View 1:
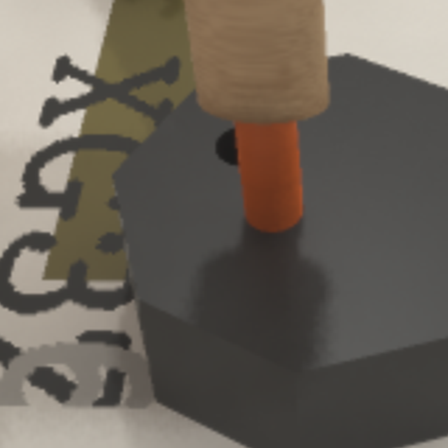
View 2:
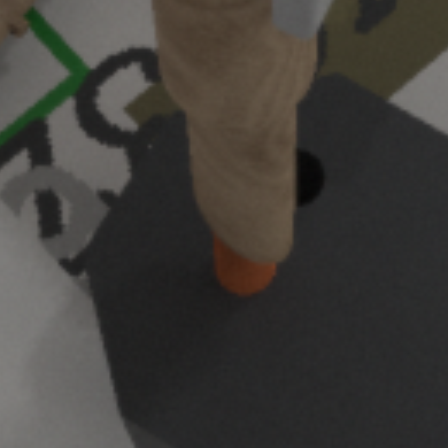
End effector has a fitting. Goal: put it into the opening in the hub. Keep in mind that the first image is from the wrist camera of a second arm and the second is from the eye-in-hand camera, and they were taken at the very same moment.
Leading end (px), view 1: (274, 212)
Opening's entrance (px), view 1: (243, 146)
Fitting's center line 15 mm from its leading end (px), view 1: (264, 113)
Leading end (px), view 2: (245, 267)
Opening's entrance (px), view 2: (294, 177)
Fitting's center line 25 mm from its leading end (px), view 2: (241, 177)
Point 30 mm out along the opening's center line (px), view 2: (289, 77)
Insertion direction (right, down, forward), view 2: [0.02, 0.17, 0.99]
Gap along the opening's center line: 0.000 m
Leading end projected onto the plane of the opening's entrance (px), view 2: (245, 268)
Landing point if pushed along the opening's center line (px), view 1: (274, 215)
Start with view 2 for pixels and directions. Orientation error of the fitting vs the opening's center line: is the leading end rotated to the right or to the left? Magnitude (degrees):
2° left
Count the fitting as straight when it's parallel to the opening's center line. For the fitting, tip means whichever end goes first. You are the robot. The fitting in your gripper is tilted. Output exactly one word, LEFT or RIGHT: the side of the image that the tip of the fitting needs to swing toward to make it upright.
RIGHT
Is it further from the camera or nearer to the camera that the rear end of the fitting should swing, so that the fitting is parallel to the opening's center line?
Nearer
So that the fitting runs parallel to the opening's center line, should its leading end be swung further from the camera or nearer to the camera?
Further
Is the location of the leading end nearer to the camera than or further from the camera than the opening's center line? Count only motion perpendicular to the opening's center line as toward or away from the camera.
Nearer
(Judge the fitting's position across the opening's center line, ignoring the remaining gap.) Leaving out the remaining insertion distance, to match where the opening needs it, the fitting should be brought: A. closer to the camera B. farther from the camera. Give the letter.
B
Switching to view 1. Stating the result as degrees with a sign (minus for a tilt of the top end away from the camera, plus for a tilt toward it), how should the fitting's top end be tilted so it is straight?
+5°
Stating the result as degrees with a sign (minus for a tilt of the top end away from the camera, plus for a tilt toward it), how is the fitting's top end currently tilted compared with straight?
-5°
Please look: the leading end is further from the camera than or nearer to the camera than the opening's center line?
Nearer
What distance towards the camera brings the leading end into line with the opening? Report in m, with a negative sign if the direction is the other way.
-0.012
